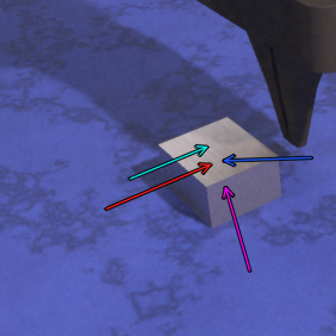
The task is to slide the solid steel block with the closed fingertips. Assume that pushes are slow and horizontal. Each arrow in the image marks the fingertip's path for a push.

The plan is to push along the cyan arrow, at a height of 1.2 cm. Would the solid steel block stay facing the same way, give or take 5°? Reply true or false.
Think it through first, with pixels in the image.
The push goes from [129, 178] to [206, 147].
In the image, it goes mostly right.
The center of mass is at [219, 170].
The push's line passes above the center of mass.
Pushing right, above the center of mass, turns it clockwise.
Answer: false
